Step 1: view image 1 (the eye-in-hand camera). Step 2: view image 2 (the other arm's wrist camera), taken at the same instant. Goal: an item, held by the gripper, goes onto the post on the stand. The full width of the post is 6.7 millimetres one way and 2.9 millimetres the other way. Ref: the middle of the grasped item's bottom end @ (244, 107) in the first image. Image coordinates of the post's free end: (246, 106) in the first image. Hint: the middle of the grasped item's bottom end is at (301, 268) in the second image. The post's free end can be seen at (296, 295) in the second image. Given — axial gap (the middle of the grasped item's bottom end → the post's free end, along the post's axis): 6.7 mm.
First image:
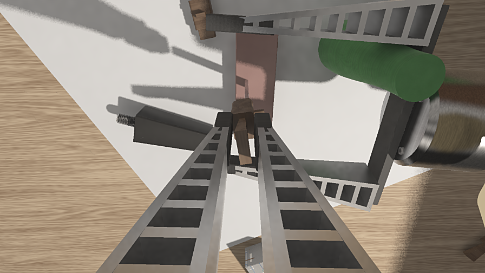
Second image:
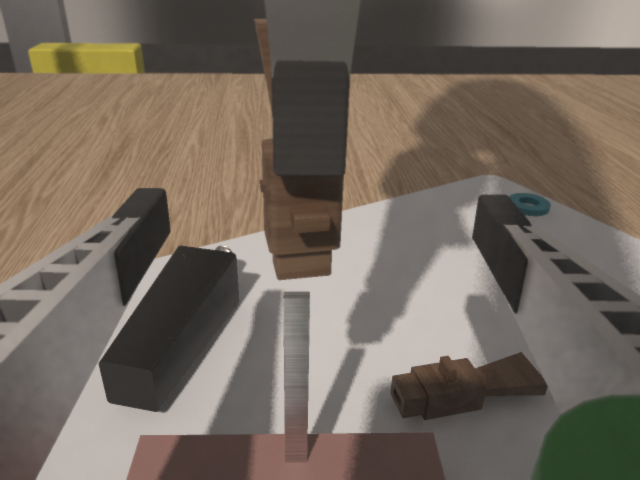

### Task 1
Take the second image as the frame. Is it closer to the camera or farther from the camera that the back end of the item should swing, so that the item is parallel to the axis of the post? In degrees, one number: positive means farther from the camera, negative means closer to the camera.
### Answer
0
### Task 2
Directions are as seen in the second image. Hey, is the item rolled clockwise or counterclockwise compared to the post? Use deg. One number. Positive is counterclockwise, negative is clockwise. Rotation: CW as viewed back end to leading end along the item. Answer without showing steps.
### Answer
10
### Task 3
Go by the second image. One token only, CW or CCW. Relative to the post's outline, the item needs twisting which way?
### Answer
CW
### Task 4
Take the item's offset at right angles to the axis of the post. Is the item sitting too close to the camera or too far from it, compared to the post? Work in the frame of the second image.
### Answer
Too far
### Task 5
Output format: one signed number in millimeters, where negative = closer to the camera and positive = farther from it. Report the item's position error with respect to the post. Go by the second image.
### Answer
1.9
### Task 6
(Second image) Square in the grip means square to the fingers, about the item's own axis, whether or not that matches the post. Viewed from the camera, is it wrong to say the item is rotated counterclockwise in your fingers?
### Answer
No
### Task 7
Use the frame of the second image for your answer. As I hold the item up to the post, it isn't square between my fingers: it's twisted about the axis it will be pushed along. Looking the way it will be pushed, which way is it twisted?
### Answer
Counterclockwise
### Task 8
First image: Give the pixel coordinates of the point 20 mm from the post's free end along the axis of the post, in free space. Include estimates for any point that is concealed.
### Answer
(246, 116)
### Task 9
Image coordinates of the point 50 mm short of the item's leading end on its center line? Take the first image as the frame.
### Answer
(243, 141)
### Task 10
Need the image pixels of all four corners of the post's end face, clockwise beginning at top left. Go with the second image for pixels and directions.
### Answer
(283, 291), (309, 291), (310, 298), (283, 298)
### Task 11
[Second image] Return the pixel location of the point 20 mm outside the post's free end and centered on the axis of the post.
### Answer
(296, 223)
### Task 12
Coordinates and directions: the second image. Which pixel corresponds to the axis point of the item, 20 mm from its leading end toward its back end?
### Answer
(301, 193)
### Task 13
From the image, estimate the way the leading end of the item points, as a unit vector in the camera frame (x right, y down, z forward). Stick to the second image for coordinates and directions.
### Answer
[-0.02, 0.87, 0.49]
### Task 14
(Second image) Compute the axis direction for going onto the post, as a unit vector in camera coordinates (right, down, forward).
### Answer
[-0.02, 0.87, 0.49]
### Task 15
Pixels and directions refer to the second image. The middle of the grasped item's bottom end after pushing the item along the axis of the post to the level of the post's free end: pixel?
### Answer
(301, 290)
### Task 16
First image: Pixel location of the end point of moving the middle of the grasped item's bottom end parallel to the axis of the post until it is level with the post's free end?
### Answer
(244, 104)
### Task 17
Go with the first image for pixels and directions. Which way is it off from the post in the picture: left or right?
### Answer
Left
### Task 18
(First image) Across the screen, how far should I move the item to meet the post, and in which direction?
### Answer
1.8 mm to the right
